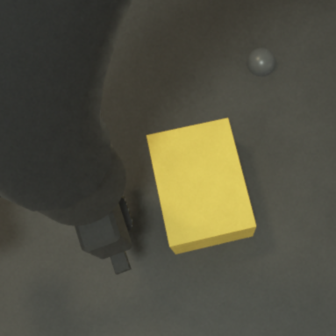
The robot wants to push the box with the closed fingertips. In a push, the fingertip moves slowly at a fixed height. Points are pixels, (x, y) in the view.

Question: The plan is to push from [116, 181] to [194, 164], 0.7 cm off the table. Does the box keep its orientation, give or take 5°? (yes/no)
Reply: no
